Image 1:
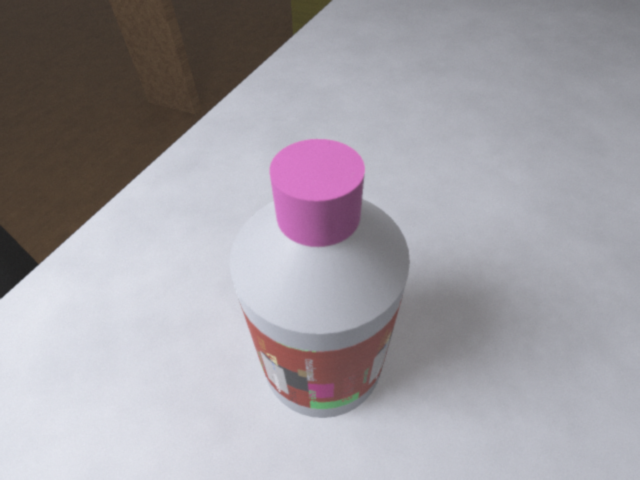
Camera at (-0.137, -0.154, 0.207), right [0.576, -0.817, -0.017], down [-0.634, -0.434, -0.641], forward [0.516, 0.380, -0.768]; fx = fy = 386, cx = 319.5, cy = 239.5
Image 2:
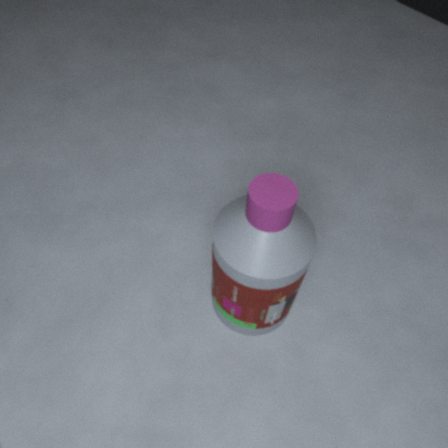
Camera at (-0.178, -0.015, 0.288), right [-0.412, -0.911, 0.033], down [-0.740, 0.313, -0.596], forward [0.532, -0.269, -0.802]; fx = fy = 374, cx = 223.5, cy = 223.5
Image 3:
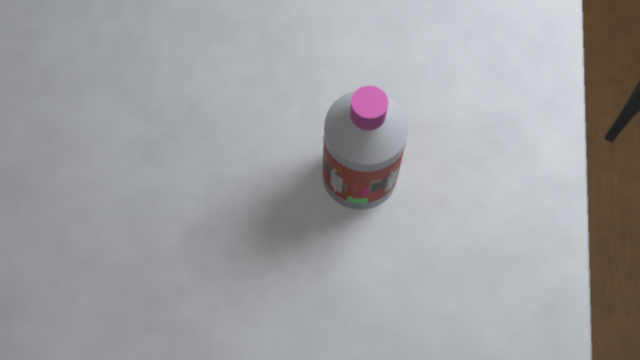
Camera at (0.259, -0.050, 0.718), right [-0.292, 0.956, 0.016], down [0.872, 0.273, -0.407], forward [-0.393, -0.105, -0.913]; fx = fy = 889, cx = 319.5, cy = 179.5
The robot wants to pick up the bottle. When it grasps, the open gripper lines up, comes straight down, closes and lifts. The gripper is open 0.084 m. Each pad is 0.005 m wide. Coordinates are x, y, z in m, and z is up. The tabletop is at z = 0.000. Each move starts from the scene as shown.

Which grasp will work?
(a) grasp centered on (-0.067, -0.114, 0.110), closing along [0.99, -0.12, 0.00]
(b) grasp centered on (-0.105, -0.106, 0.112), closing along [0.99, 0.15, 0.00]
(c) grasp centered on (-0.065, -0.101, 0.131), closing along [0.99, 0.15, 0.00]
(c)

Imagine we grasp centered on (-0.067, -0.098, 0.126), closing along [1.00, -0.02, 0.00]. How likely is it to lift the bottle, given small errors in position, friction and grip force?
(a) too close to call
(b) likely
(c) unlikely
b

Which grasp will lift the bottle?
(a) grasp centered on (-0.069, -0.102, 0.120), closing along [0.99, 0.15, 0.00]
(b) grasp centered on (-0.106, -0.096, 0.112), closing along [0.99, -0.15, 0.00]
(a)

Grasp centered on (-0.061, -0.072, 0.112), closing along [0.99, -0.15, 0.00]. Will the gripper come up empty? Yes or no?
Yes

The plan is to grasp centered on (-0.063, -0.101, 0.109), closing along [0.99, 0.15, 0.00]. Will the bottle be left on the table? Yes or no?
No

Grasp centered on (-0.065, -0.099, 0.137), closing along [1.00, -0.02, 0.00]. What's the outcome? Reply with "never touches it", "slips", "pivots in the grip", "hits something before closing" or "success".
never touches it

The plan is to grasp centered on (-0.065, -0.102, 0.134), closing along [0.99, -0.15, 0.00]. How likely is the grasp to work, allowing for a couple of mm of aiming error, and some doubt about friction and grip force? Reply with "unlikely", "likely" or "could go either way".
could go either way
